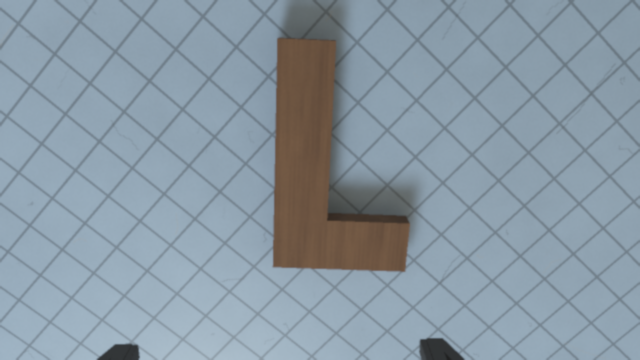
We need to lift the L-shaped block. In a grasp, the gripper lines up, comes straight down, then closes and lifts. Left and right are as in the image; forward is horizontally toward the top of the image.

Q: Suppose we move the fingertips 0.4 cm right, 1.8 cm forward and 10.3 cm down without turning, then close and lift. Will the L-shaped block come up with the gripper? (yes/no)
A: yes

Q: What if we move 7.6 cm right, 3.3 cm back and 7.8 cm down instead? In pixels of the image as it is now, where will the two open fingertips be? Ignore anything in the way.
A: (382, 306) and (556, 303)

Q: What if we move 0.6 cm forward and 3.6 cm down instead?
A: (172, 269) and (398, 265)

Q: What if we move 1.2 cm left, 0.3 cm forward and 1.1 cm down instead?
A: (106, 319) and (369, 315)

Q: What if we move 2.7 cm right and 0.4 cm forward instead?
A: (238, 337) and (519, 332)
